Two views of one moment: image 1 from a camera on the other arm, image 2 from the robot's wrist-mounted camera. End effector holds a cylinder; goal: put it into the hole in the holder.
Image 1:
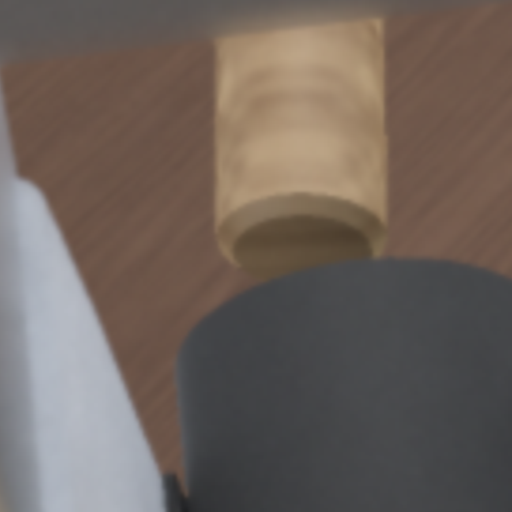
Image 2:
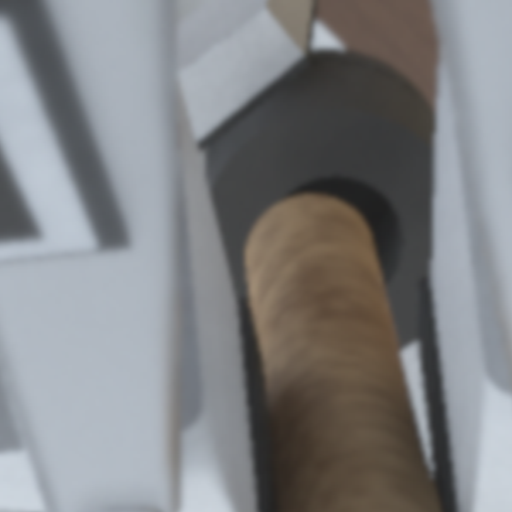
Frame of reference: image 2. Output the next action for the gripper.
Swing the cylinder's tail end 2° left and 5° towards the camera, pivoting on its tip. Shift the cylinder 2.4 mm right and 2.4 mm away from the camera. Then push it straight in.
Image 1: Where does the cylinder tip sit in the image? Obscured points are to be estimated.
[302, 252]
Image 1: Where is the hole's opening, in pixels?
[365, 359]
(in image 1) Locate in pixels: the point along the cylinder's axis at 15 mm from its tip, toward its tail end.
[300, 58]
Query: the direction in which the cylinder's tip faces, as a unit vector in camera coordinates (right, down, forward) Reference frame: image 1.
[0.02, 0.96, -0.27]
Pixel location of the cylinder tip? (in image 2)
[308, 250]
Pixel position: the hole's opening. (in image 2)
[334, 243]
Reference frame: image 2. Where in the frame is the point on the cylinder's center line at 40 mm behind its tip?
[350, 472]
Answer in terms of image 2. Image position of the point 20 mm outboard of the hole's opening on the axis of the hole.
[343, 321]
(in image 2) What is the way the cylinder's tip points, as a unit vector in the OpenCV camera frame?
[-0.08, -0.55, 0.83]
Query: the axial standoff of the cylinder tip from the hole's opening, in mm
8.2 mm
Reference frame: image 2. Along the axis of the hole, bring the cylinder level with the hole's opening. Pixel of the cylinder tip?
[306, 221]
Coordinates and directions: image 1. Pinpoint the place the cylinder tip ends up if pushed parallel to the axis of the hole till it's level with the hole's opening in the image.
[314, 360]
